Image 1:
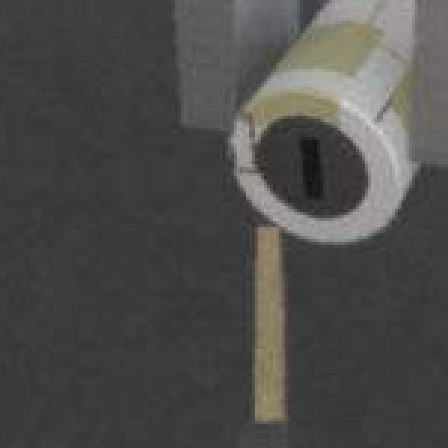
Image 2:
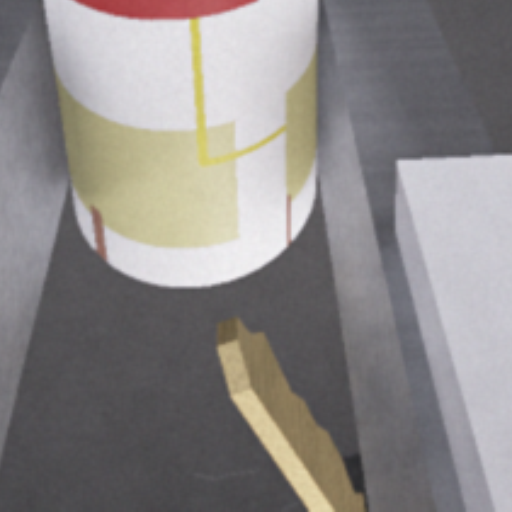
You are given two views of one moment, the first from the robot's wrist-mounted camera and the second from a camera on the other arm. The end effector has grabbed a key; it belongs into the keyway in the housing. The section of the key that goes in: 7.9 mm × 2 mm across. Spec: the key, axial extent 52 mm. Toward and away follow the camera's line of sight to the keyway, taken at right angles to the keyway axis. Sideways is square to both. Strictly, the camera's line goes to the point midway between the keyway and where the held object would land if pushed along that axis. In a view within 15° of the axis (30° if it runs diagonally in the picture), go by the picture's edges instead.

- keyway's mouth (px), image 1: (311, 168)
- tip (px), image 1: (271, 243)
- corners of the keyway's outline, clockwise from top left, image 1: (298, 135), (320, 138), (324, 200), (303, 197)
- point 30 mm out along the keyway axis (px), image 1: (198, 339)
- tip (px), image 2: (227, 331)
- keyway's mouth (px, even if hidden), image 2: (195, 182)
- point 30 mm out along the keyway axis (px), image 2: (210, 396)
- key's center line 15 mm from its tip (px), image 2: (291, 426)
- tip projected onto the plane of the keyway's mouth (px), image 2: (220, 202)
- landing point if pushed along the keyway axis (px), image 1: (328, 155)
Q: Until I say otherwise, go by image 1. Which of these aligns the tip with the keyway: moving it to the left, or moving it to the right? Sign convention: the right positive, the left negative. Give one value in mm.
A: -0.7
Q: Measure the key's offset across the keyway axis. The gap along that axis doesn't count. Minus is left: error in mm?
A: 0.7 mm
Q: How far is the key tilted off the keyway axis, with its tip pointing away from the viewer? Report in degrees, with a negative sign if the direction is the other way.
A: 15
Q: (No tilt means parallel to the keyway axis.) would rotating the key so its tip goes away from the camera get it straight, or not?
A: no
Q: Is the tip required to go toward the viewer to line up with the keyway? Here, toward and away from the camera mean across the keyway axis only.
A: no
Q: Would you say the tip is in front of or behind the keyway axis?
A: in front
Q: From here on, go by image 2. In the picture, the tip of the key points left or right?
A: left
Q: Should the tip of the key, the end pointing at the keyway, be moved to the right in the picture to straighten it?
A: Yes
